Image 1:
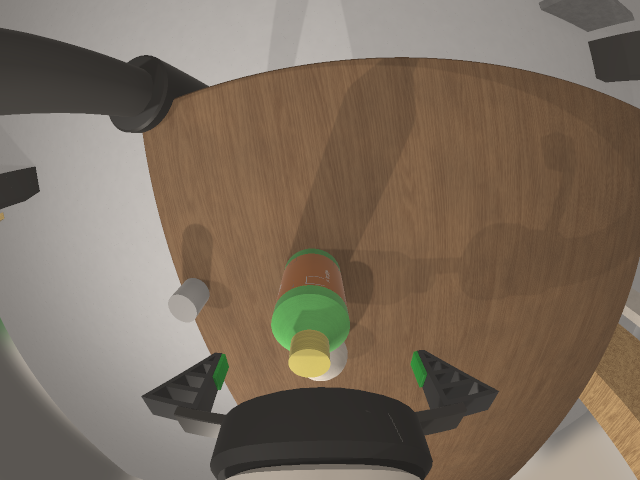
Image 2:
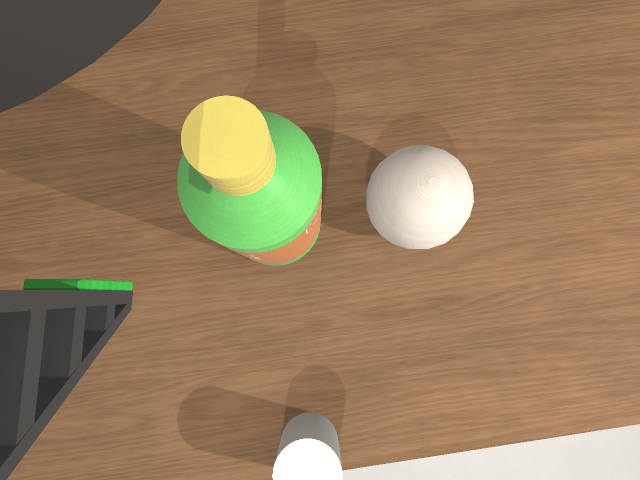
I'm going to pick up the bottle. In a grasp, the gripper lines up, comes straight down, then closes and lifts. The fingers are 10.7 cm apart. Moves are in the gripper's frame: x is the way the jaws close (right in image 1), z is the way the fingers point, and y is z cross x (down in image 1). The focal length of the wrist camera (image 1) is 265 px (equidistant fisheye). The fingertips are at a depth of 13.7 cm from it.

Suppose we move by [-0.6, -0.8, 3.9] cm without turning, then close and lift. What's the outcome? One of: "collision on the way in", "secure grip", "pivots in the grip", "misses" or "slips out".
misses
